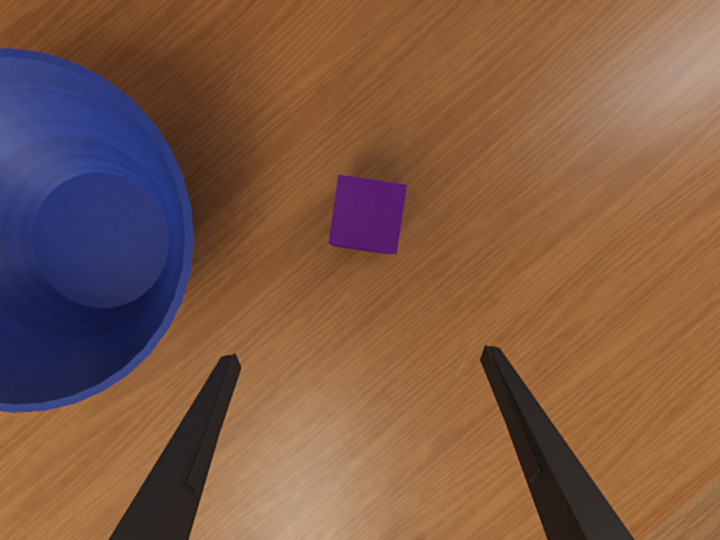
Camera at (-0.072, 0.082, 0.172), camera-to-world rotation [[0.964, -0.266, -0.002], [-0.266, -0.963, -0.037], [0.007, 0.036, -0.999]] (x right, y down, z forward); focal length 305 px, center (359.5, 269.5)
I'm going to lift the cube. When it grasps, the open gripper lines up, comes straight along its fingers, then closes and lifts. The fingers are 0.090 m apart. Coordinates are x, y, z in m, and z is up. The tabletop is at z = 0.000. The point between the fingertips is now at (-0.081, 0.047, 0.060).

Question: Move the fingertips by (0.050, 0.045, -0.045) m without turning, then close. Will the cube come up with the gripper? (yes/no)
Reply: no

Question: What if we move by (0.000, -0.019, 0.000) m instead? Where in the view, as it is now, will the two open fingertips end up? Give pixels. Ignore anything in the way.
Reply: (253, 409) and (494, 401)
